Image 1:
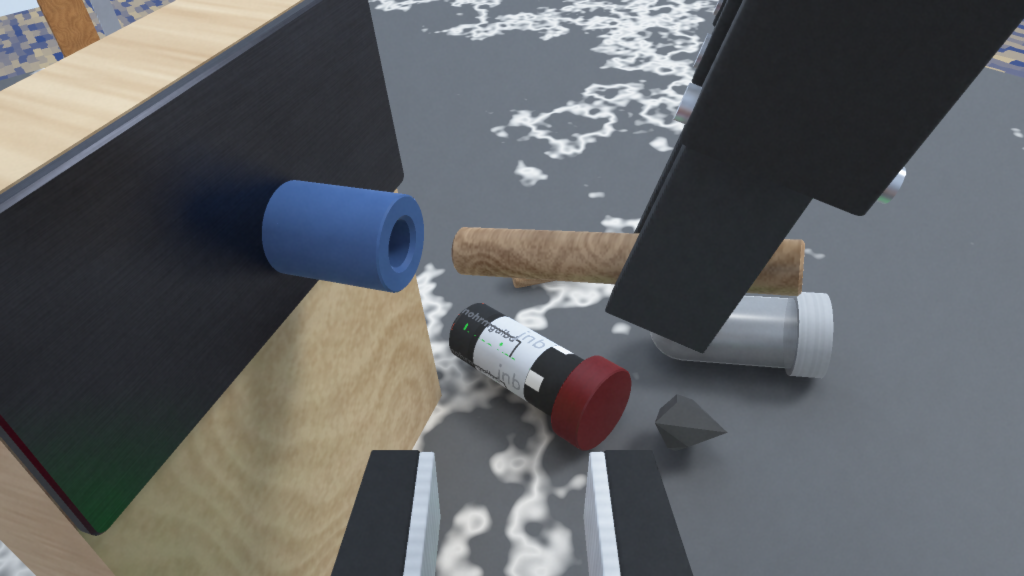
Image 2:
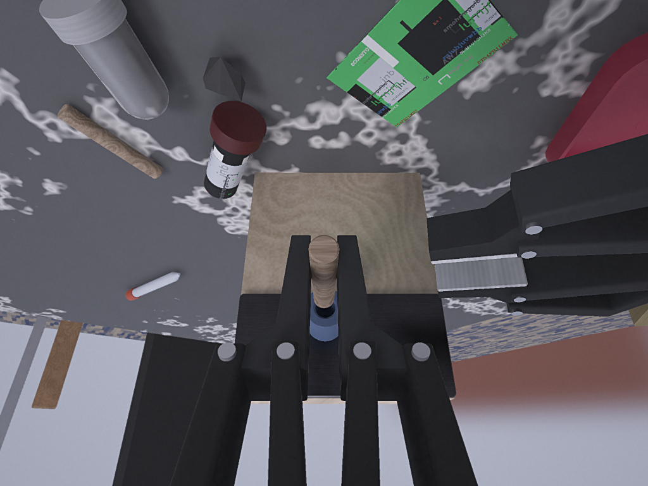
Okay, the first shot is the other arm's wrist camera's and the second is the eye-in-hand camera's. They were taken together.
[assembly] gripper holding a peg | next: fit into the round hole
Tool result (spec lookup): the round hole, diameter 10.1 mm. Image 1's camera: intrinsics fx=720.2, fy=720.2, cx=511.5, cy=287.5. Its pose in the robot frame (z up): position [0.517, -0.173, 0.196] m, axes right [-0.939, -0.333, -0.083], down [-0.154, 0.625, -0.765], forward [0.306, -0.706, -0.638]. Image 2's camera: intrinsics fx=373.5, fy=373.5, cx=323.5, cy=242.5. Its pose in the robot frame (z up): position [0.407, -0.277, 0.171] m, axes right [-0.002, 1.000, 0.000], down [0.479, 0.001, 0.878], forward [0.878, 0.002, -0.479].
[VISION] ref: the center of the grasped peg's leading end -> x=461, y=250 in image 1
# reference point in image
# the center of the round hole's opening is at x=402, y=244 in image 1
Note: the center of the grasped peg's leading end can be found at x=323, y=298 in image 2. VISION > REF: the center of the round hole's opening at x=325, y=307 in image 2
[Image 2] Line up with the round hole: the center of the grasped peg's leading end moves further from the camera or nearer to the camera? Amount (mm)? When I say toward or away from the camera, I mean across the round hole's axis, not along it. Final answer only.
0.0 mm
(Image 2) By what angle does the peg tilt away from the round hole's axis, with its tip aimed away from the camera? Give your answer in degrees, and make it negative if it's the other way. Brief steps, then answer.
If it were straight, the peg would be seen about 20° from end-on
It's seen about 14° from end-on
Its rear end leans 20 - 14 = 6° nearer to the camera, so its tip points further from the camera
Final answer: 6
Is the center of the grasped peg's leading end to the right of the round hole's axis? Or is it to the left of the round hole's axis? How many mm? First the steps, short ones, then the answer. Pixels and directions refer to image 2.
Tip at x=323, y=298, round hole at x=325, y=307
Gap along the axis ≈ 12.8 mm
Pushed straight in, it lands at x=323, y=307
Its miss has a component of 1.4 px to the left
Scale that way ≈ 2.01 px/mm
Offset = 1.4 / 2.01 = 0.7 mm
Final answer: Left, 0.7 mm
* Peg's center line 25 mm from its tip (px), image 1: x=580, y=256
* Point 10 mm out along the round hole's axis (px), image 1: x=446, y=250
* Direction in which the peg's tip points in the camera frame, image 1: [-0.92, -0.07, 0.38]
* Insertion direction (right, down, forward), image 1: [-0.94, -0.15, 0.31]
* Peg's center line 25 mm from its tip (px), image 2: x=323, y=283
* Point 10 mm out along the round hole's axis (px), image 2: x=325, y=300
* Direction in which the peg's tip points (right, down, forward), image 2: [0.00, 0.38, 0.93]
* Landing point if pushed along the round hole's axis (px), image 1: x=404, y=242
